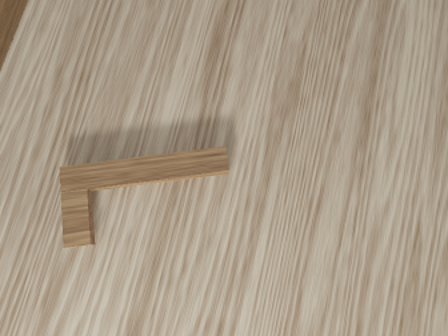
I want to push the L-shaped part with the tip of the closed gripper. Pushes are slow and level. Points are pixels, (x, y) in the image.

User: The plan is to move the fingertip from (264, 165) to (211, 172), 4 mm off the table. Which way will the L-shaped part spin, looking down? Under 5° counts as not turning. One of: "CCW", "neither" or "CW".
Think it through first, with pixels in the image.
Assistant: In the image, it goes mostly left.
The center of mass is at (129, 181).
The push's line passes through the center of mass.
Pushing left, through the center of mass, slides it with almost no turn.
Answer: neither
